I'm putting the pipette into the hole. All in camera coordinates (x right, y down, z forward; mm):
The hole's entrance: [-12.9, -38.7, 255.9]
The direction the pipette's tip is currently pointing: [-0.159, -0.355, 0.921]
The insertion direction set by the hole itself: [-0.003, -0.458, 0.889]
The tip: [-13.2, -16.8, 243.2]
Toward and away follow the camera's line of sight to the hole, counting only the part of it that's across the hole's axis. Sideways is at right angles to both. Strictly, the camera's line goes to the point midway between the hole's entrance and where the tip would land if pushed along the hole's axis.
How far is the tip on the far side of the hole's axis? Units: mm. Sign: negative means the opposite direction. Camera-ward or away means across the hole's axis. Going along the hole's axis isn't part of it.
+13.6
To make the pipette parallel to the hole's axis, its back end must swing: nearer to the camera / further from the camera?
further
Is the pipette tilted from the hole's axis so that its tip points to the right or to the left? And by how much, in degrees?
left, 8°
